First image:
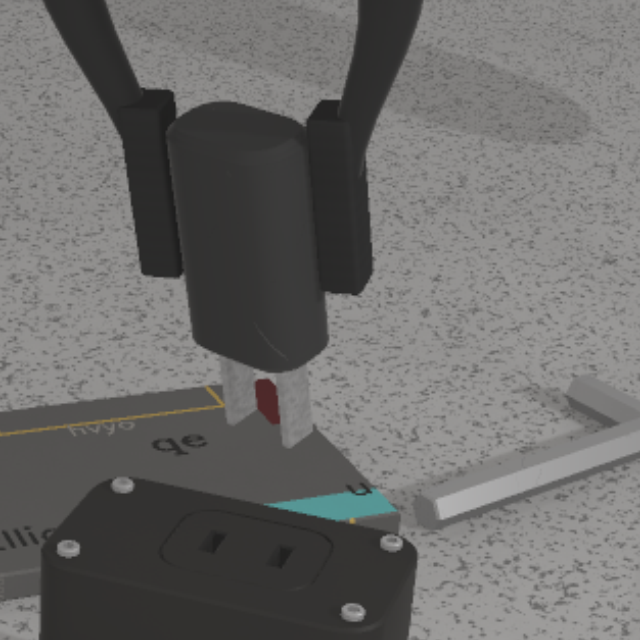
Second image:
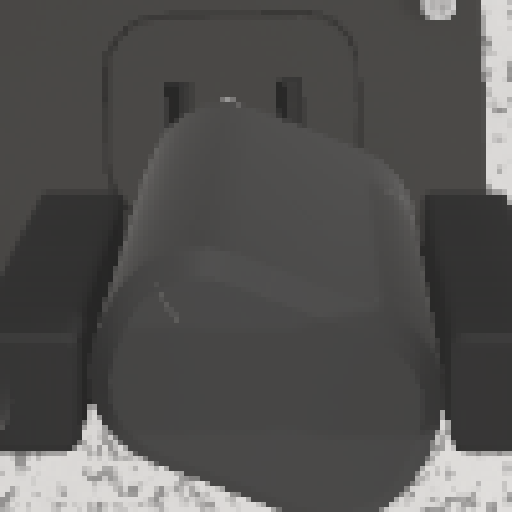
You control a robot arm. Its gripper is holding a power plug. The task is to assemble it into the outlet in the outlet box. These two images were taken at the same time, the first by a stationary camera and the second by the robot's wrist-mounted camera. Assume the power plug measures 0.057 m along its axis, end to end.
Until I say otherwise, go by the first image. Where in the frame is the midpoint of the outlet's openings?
[246, 548]
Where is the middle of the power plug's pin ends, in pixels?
[270, 428]
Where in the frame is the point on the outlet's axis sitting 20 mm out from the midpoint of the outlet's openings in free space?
[254, 449]
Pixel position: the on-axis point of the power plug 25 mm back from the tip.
[256, 304]
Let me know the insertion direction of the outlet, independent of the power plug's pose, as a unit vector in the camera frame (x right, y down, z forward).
[-0.07, 0.88, 0.47]
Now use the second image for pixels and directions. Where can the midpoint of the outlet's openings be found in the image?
[233, 115]
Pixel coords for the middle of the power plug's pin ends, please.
[279, 150]
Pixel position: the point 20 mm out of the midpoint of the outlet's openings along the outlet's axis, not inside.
[246, 133]
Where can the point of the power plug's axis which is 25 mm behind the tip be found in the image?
[275, 234]
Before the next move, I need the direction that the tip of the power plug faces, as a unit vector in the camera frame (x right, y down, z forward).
[0.00, -0.17, 0.99]
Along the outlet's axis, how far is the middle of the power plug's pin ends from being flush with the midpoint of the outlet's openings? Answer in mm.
25 mm
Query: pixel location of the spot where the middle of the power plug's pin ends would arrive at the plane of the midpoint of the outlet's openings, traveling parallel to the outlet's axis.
[259, 125]
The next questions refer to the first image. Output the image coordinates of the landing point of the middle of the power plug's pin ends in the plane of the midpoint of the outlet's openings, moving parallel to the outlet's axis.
[260, 555]
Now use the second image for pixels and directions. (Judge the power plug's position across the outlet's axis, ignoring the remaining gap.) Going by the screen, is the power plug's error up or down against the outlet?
The error is down on the screen.
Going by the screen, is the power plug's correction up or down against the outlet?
The correction is up on the screen.
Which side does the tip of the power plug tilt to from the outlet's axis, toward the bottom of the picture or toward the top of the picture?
up
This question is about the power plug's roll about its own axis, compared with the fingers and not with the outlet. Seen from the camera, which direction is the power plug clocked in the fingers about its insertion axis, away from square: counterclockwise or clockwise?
clockwise
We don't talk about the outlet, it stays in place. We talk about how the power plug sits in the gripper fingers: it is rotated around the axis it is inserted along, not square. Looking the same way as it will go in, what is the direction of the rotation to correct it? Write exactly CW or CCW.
CCW
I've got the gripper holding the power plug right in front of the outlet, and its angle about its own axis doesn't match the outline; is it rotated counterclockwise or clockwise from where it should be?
It's rotated 23° clockwise from where it should be.
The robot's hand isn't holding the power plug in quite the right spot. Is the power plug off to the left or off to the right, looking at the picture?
It's off to the right.
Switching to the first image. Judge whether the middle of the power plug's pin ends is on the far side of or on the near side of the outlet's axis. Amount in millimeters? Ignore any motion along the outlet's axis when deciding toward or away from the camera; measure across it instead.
2 mm to the near side
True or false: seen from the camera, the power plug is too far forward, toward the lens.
True
